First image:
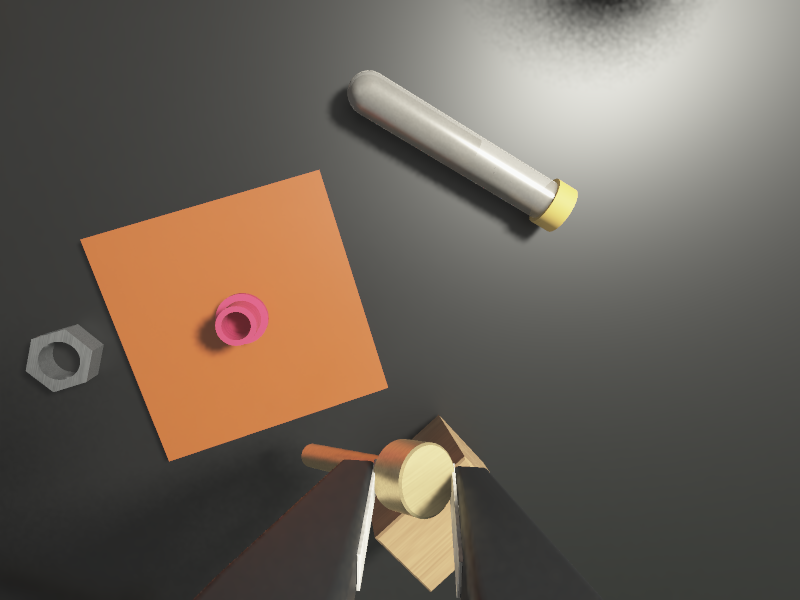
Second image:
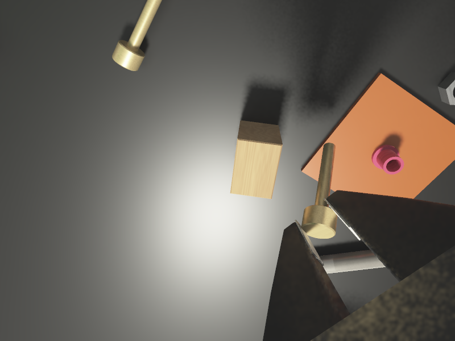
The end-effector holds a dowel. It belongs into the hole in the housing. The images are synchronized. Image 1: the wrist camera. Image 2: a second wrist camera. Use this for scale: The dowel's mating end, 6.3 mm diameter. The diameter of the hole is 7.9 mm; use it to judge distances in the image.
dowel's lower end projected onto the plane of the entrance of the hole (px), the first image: (312, 445)
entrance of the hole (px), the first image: (236, 326)
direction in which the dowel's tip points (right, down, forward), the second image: [0.28, -0.80, 0.53]
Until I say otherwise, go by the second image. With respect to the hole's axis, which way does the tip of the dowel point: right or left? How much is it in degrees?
right, 12 degrees
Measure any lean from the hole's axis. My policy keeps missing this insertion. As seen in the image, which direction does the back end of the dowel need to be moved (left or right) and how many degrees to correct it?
Right, 12 degrees
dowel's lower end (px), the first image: (311, 455)
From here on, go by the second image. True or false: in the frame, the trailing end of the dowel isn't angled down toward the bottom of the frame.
False
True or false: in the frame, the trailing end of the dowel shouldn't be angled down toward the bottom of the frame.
True
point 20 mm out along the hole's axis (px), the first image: (223, 341)
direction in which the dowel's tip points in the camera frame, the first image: [-0.60, 0.12, 0.79]
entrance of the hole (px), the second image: (393, 165)
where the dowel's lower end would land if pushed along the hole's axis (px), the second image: (326, 142)
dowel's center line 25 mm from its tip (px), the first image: (361, 465)
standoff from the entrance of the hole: 6.8 mm
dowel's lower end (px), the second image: (329, 146)
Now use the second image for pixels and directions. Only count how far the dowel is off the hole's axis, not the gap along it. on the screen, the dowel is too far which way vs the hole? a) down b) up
b
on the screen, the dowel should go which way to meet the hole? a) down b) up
a
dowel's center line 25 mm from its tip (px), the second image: (324, 185)
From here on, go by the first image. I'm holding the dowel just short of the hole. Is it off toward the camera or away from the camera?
It's off away from the camera.
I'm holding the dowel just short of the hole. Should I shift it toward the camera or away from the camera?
I should shift it toward the camera.
